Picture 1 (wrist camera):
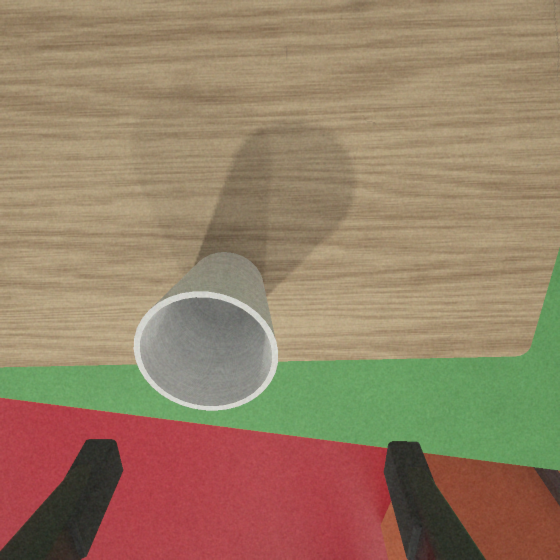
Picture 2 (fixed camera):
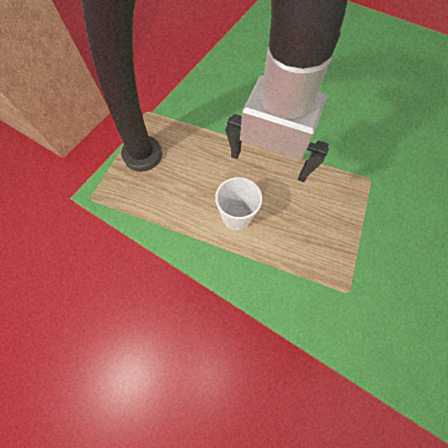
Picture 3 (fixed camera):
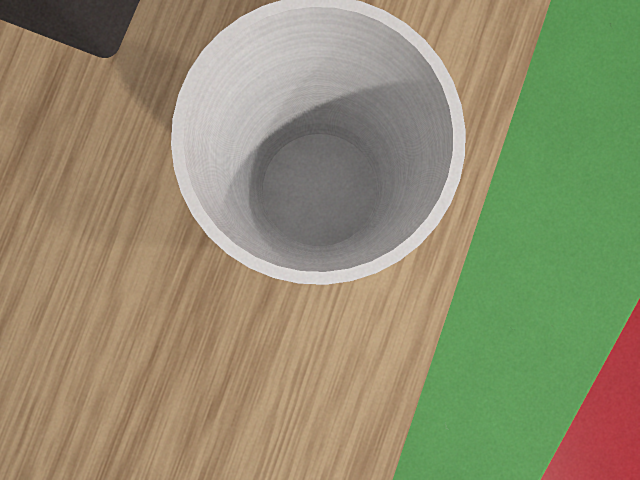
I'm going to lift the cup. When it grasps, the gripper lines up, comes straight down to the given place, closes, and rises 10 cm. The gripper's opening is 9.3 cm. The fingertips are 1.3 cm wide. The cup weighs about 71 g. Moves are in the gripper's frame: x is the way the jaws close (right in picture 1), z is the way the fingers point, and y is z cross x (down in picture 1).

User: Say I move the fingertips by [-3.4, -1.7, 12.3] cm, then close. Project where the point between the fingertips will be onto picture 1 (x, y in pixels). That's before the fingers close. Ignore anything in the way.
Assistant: [211, 269]

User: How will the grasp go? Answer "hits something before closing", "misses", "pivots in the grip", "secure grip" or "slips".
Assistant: slips

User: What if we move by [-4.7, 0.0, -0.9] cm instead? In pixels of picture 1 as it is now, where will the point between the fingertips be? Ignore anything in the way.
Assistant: [108, 476]

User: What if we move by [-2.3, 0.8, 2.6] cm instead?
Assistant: [202, 417]
